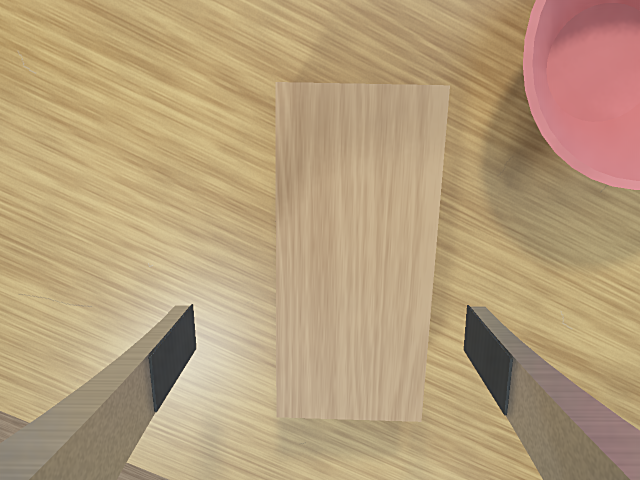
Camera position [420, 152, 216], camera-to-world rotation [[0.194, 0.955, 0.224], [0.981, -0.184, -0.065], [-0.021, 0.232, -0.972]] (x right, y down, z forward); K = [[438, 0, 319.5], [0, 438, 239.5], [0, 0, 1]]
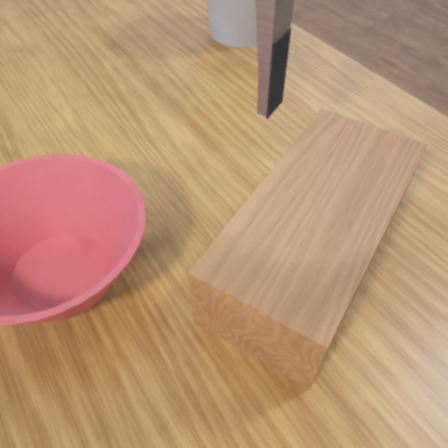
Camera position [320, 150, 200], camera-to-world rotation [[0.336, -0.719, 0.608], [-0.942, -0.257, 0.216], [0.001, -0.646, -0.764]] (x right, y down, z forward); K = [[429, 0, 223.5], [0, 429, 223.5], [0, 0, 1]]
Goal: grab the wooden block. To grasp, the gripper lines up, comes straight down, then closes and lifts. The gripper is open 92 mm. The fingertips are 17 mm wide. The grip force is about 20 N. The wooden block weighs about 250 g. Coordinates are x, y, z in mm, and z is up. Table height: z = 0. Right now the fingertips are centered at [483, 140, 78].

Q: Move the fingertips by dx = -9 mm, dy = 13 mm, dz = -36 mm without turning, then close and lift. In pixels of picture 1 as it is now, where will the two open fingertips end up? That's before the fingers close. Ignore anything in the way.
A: [244, 265] and [466, 265]

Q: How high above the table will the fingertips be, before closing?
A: 42 mm

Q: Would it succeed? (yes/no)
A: yes

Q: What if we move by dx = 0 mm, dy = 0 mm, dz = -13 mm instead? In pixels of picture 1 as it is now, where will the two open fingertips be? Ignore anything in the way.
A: [205, 311] and [454, 312]

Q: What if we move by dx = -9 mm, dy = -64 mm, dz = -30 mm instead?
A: [62, 301] and [284, 302]
